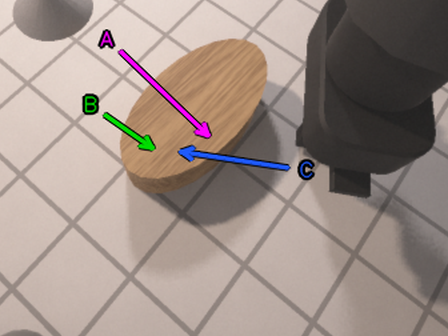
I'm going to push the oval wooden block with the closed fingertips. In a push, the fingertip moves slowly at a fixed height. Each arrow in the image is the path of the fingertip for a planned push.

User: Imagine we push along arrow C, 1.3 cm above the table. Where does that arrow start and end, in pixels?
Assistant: From [287, 167] to [181, 151]

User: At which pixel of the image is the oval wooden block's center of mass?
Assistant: [195, 114]

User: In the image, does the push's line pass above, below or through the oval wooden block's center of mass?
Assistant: Below it

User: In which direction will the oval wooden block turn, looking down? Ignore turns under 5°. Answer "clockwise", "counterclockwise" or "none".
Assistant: clockwise
